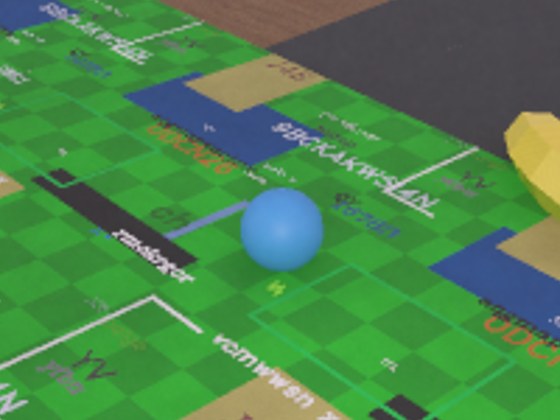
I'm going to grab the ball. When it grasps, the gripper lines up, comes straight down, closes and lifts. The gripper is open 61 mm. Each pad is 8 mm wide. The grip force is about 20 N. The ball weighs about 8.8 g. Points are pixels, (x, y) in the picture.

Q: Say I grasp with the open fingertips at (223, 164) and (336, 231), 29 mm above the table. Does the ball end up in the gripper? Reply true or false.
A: false
